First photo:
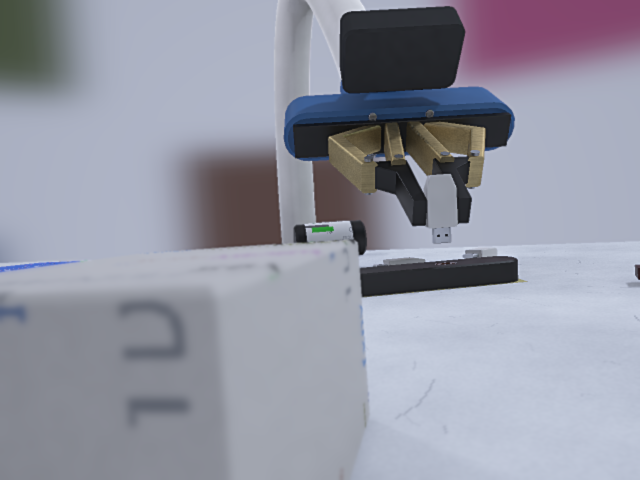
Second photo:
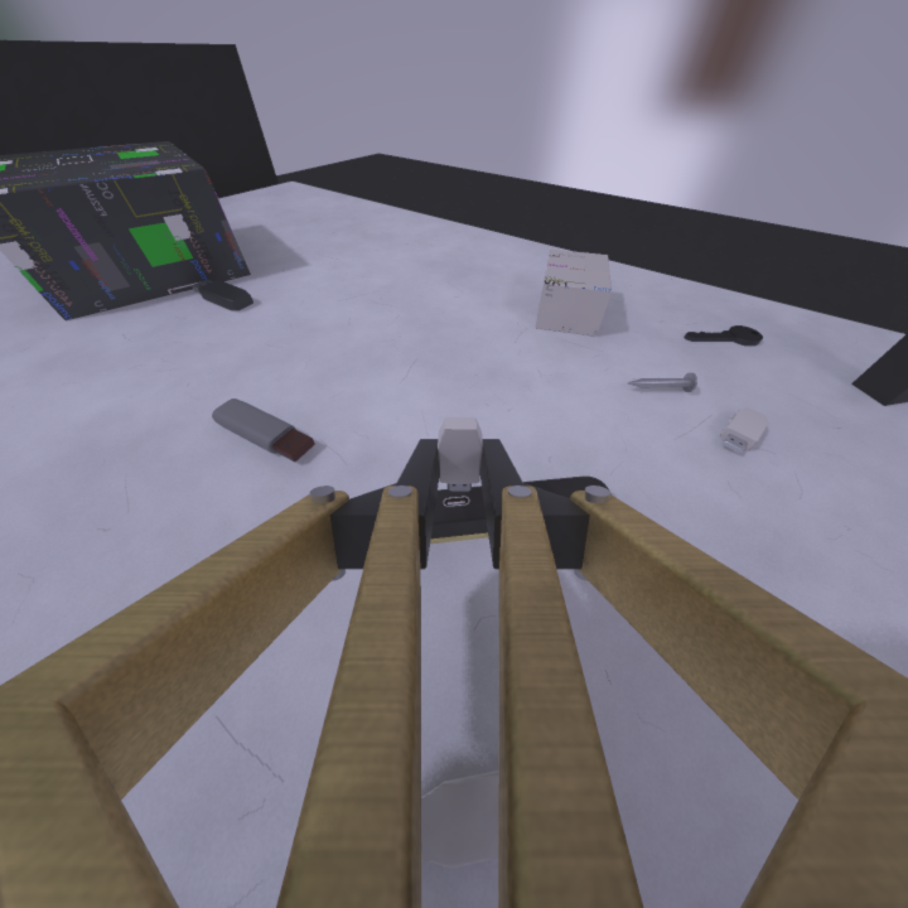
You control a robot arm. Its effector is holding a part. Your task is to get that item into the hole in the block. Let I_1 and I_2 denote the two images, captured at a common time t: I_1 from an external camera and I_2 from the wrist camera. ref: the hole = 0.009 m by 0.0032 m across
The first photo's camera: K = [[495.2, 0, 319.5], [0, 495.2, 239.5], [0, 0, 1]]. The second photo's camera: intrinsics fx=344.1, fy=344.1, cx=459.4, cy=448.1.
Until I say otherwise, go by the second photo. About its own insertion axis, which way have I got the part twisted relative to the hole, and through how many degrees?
Clockwise, through 7 degrees.
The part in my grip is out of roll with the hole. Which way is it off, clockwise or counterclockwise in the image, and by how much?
Clockwise, by 7°.
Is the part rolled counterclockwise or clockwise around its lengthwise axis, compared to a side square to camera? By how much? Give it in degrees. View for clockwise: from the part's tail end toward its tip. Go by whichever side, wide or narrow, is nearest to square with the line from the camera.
counterclockwise, 1 degree
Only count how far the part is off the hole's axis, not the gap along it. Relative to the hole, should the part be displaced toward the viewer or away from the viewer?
Away from the viewer
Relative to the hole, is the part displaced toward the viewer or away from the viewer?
Toward the viewer
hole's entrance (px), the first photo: (445, 263)
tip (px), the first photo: (442, 242)
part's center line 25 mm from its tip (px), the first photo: (439, 185)
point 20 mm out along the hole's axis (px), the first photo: (444, 218)
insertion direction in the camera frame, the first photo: [0.06, 0.99, 0.12]
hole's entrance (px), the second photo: (456, 501)
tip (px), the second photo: (459, 488)
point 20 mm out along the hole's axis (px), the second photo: (456, 464)
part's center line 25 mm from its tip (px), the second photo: (460, 435)
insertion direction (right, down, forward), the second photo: [0.00, 0.71, 0.70]
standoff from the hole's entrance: 9 mm
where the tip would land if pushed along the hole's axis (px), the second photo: (459, 504)
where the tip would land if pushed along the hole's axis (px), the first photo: (442, 263)
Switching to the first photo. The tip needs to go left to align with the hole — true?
no
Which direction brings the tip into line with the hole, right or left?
right
